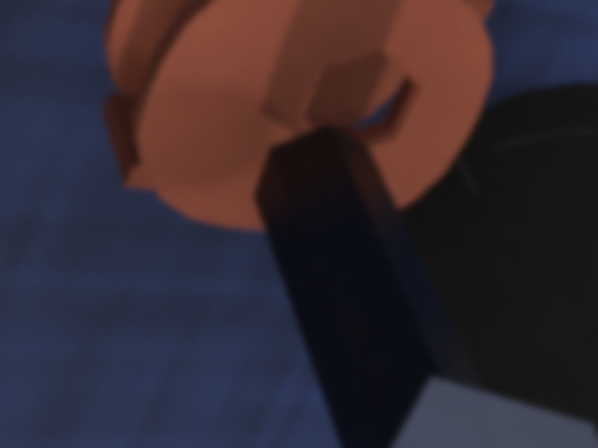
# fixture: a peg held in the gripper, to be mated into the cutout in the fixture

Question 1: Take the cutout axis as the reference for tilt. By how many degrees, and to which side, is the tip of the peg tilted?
3° to the right
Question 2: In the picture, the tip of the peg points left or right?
right
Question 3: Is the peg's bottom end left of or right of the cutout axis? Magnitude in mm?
left, 8.8 mm
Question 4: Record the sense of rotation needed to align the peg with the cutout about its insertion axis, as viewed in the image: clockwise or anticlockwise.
clockwise
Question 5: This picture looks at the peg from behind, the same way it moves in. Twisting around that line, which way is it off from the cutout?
Counterclockwise.
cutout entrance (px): (360, 104)
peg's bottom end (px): (311, 171)
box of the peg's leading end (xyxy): [254, 125, 367, 216]
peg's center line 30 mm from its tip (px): (389, 361)
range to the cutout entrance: 17.5 cm
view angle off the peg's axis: 44 degrees
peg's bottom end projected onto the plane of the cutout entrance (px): (296, 139)
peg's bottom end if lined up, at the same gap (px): (377, 135)
